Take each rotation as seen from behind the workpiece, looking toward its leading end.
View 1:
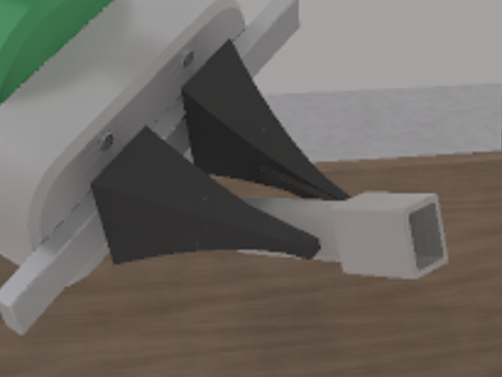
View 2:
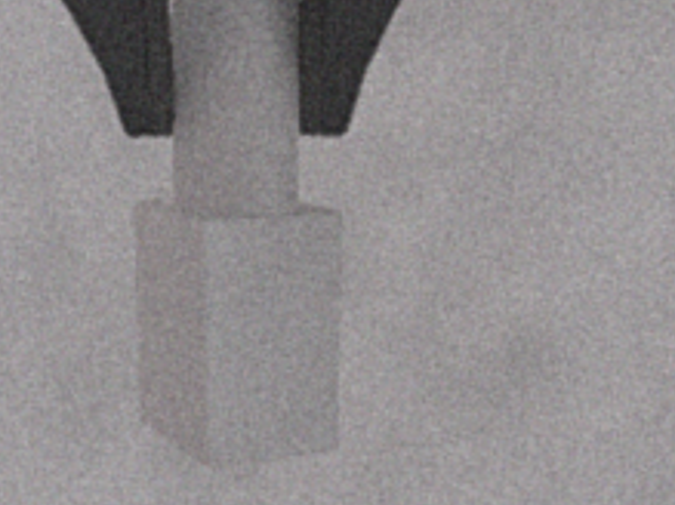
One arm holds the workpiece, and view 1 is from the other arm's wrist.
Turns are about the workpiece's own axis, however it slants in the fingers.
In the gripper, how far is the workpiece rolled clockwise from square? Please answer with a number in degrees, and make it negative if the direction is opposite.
-26.6
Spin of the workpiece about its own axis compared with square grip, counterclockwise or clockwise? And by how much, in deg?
26.6 degrees counterclockwise
